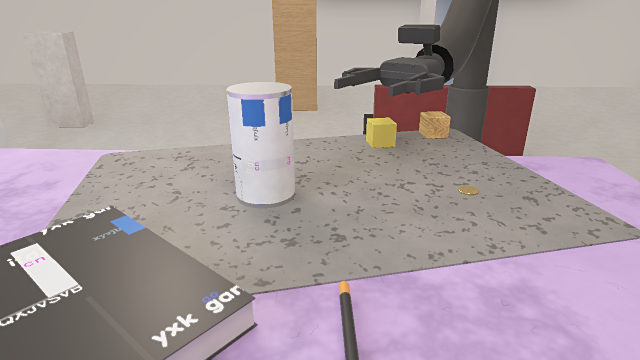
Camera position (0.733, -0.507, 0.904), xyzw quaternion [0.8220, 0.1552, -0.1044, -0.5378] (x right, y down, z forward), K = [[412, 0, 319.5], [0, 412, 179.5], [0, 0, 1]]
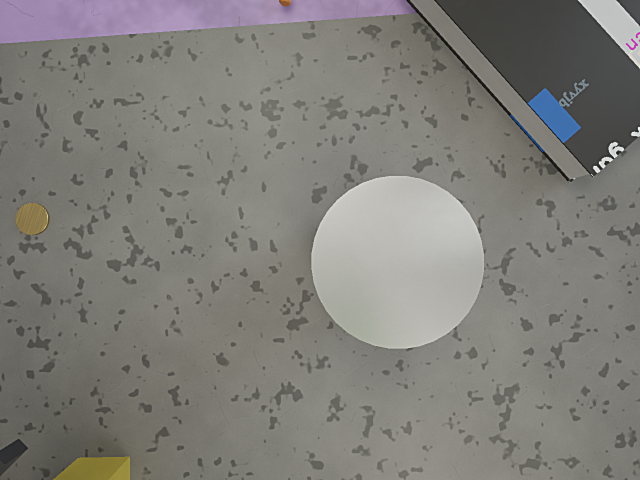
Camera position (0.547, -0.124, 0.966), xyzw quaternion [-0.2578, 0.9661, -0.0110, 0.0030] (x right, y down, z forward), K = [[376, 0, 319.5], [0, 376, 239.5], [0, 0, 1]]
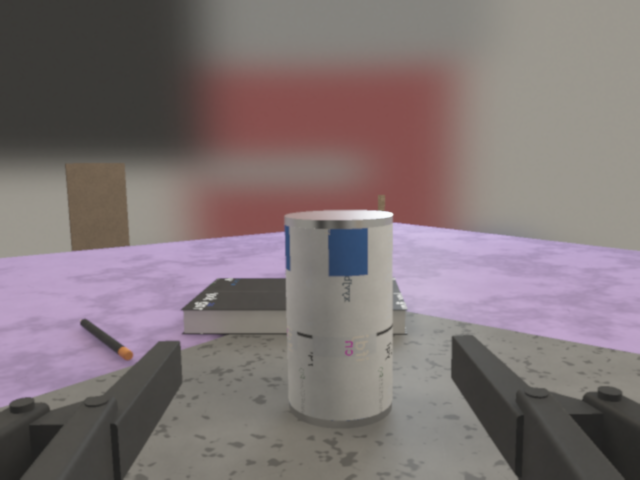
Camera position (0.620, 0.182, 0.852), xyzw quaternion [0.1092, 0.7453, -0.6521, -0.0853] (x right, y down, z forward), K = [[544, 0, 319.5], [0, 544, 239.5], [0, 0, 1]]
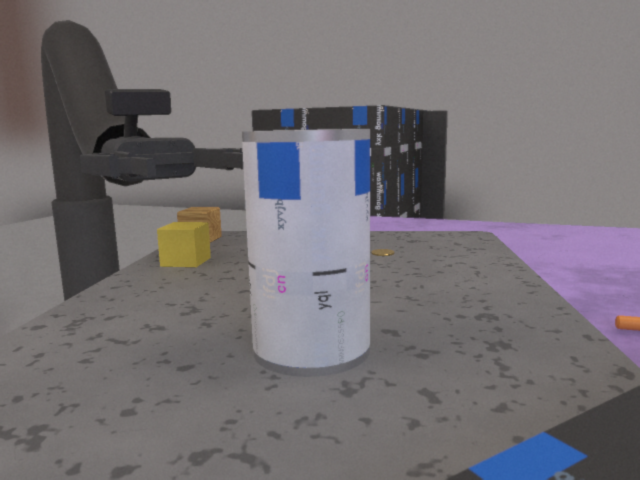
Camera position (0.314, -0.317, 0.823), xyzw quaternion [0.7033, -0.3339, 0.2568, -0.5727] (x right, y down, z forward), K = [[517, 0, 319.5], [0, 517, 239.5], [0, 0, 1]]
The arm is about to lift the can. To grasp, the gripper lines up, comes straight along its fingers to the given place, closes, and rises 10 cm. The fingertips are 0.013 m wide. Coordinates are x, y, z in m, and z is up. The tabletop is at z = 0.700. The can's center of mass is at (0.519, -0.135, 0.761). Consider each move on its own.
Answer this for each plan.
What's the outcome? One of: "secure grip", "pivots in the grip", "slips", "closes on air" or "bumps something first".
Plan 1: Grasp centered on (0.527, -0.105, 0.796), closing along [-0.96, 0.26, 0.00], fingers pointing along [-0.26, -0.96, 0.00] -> slips
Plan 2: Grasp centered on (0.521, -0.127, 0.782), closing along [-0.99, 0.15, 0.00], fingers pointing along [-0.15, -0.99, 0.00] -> secure grip
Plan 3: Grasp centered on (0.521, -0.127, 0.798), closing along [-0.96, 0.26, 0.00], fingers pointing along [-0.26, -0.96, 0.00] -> secure grip
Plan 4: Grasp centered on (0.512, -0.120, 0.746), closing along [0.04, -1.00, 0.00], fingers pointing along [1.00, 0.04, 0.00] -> bumps something first
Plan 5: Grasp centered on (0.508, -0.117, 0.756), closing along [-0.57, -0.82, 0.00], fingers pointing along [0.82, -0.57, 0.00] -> slips
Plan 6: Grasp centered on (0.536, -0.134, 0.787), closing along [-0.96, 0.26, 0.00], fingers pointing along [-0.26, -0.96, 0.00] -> bumps something first
